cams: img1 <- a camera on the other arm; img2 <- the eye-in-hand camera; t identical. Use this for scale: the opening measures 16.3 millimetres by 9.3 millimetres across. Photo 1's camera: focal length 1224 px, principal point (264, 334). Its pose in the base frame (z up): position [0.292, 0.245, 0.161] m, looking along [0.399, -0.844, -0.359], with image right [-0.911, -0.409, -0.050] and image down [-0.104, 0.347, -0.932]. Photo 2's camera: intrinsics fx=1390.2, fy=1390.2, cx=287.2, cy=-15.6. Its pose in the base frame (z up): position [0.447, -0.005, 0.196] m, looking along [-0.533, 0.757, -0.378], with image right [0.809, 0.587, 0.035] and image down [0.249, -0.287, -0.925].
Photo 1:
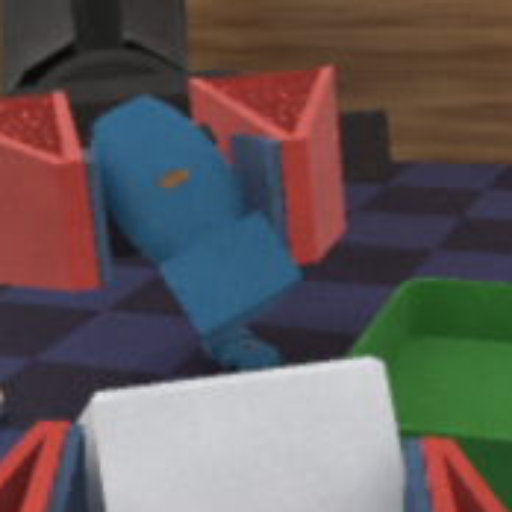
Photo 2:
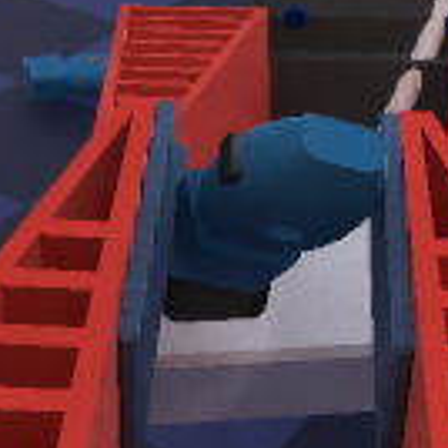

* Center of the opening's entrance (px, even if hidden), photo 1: (263, 386)
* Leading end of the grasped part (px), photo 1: (251, 314)
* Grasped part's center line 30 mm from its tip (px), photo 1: (136, 138)
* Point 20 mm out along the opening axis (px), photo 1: (238, 244)
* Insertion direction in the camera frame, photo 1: [0.17, 0.97, -0.18]
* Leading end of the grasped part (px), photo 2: (214, 249)
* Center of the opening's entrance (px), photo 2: (213, 284)
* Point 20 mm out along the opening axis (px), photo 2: (214, 212)
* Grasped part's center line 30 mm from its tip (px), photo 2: (325, 159)
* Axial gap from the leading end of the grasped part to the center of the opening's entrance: 10.0 mm
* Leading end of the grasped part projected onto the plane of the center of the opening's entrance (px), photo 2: (213, 284)
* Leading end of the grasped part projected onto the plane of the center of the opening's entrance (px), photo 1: (263, 386)
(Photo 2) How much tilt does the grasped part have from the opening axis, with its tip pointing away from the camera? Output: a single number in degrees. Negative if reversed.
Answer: 6
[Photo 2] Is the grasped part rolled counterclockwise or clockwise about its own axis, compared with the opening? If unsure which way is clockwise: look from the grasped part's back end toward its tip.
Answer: Clockwise
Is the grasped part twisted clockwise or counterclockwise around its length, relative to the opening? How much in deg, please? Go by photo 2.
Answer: Clockwise, 7 degrees
